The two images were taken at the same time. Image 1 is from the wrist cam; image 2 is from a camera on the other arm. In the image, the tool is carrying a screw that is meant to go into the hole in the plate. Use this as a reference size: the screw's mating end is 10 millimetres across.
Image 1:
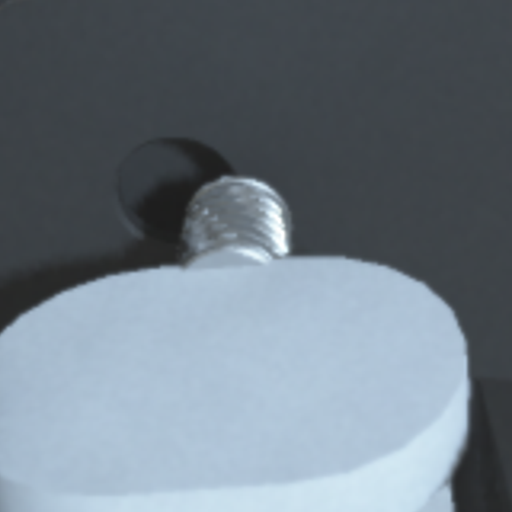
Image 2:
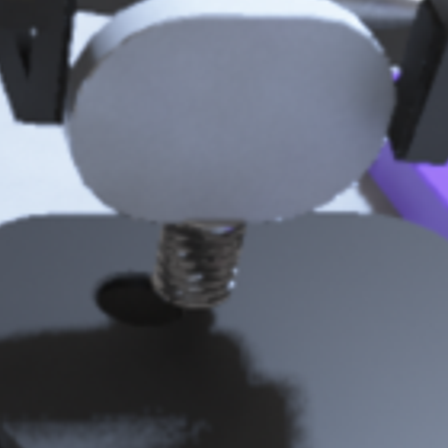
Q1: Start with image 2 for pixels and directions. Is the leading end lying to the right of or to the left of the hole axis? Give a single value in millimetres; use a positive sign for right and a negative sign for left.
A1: 6.0

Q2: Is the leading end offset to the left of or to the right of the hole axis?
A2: right
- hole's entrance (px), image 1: (176, 194)
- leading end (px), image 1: (238, 221)
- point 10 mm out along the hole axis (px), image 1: (164, 254)
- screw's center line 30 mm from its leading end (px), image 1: (212, 453)
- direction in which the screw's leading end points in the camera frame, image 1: [0.02, -0.35, 0.94]
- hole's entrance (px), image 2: (139, 298)
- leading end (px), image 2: (191, 288)
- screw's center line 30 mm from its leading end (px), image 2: (236, 62)
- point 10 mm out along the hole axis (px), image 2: (150, 231)
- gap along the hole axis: 2.7 mm
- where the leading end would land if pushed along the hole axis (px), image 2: (187, 305)
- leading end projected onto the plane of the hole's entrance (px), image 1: (240, 206)

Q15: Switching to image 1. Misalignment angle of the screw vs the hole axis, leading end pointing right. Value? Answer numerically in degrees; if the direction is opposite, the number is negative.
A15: 0
